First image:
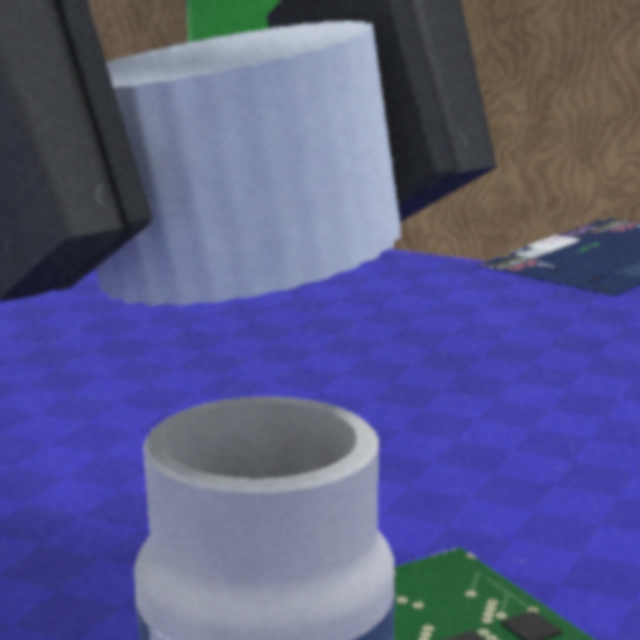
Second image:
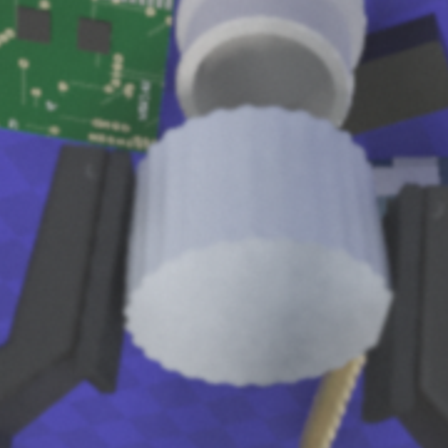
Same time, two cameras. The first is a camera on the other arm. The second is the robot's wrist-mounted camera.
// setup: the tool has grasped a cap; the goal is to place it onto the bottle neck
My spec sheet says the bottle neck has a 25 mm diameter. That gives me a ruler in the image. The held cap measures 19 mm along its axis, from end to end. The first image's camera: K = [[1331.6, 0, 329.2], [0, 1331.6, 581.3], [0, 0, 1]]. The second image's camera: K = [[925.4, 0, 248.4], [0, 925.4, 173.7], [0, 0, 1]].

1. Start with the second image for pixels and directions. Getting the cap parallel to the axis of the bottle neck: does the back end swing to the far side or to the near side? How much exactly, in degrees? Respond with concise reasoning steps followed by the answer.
If it were straight, the cap would be seen about 43° from end-on
It's seen about 50° from end-on
Its back end leans 50 - 43 = 7° to the far side, so its leading end points to the near side
Answer: Near side, 7°
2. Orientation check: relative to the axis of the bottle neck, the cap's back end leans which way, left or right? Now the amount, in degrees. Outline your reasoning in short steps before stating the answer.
Leading end at (253, 191)
10 mm back along its center line: (256, 254)
If it were straight, that would be at (247, 248)
The difference has a component of 9.7 px right
At about 8.35 px/mm, that's 9.7 / 8.35 = 1.2 mm
Its back end leans asin(1.2 / 10) = 7° that way, so its leading end points left
Answer: Right, 7°
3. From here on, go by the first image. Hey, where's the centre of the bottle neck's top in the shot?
(261, 438)
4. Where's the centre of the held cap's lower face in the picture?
(249, 255)
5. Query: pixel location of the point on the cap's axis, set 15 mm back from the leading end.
(219, 99)
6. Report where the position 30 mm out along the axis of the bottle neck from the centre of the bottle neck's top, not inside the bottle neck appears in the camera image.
(252, 147)
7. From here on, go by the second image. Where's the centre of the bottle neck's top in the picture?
(263, 94)
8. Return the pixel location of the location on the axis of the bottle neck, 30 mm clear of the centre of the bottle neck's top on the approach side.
(247, 245)
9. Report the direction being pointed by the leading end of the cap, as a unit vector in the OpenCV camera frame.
[-0.04, -0.75, 0.66]
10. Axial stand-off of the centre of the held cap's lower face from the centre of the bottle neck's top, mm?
19.4 mm
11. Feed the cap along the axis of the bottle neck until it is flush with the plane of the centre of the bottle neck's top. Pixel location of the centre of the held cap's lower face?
(262, 100)
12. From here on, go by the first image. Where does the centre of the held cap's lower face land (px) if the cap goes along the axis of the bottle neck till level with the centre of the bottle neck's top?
(255, 434)
